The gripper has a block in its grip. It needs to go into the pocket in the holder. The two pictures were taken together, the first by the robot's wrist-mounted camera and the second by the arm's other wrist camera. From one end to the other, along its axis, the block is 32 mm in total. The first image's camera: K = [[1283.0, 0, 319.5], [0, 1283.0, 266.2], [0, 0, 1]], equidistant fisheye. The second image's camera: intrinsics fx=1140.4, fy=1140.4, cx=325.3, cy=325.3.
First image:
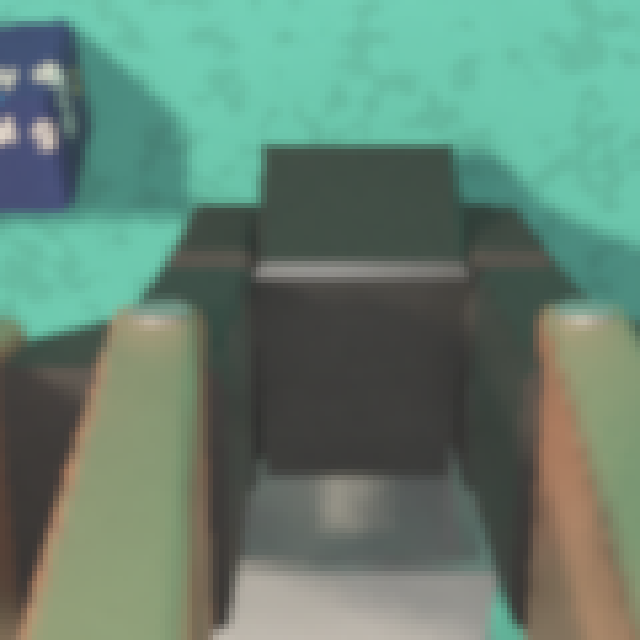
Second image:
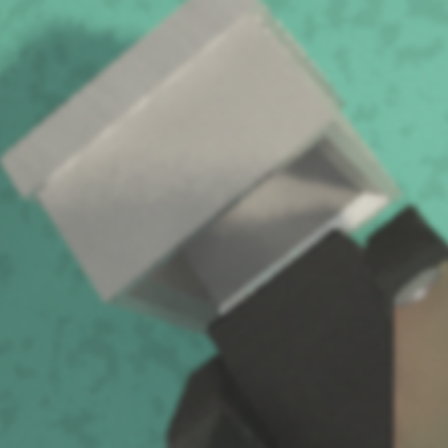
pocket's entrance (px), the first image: [347, 458]
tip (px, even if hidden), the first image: [353, 414]
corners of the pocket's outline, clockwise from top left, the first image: [245, 379], [446, 379], [461, 544], [236, 545]
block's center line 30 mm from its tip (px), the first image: [360, 217]
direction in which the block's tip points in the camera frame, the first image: [0.00, 0.74, 0.68]
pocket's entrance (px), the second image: [267, 243]
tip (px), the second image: [295, 289]
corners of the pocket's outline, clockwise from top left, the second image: [145, 287], [316, 151], [373, 205], [227, 319]
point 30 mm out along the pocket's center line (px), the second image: [402, 437]
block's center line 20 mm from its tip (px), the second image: [384, 418]
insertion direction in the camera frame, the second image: [-0.55, -0.79, 0.29]
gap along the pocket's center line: 6.7 mm
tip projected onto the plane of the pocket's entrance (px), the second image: [266, 248]
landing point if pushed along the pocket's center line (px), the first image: [352, 450]
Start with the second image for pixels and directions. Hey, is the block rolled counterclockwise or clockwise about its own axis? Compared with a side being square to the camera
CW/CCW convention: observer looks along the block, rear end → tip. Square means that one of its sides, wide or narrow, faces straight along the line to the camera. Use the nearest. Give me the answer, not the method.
counterclockwise
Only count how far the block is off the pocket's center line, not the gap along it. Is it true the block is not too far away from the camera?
No
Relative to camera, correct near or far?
Near
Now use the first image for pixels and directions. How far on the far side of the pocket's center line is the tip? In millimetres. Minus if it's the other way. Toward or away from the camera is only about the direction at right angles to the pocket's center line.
1.2
